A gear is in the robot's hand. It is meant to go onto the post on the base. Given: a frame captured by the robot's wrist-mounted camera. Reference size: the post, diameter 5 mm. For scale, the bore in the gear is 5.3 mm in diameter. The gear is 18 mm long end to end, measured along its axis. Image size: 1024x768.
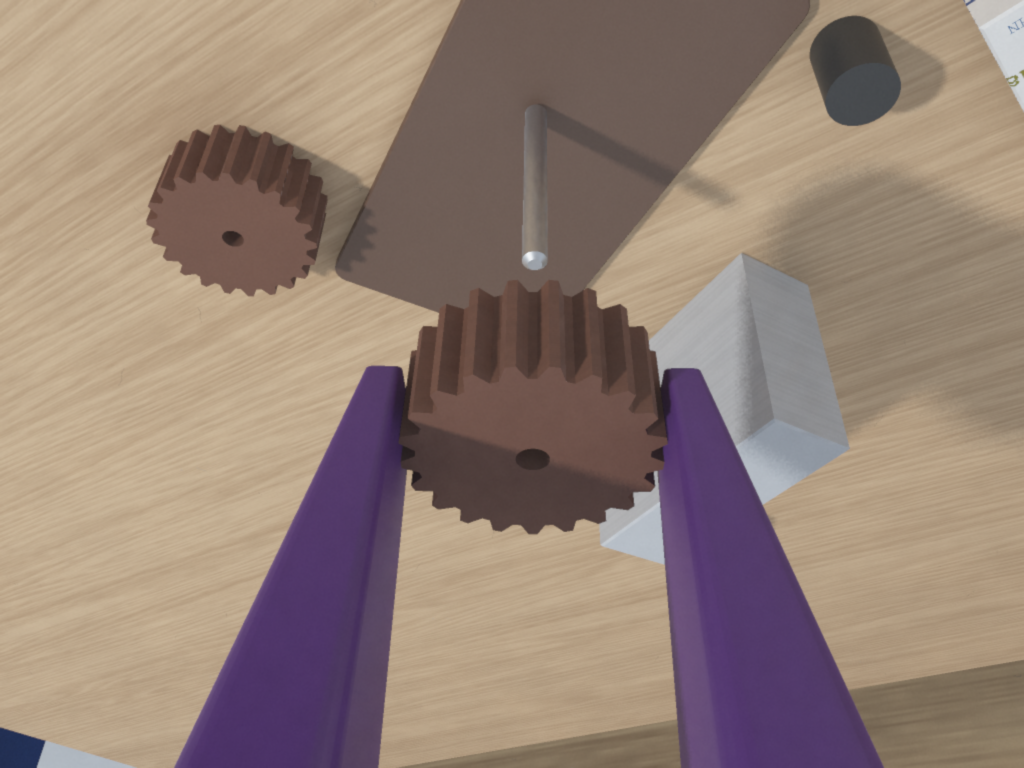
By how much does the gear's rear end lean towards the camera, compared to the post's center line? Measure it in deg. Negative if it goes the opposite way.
5
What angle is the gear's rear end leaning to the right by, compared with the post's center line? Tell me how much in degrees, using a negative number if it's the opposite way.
0
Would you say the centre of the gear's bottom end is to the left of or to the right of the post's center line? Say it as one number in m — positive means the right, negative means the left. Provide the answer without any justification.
-0.0001
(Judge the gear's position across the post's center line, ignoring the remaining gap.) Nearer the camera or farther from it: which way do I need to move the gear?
Farther from it.
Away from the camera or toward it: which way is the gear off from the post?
toward
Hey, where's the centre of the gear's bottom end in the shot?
[533, 373]
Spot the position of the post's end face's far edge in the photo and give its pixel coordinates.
[534, 269]
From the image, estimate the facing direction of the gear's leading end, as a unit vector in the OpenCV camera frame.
[0.01, -0.73, 0.68]
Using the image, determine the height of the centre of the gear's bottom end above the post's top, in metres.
0.0337
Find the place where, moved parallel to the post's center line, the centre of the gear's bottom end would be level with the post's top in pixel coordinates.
[534, 234]
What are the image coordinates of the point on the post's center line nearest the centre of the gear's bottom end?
[533, 402]
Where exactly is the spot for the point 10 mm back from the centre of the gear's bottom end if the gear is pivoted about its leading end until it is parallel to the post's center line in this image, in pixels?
[532, 422]
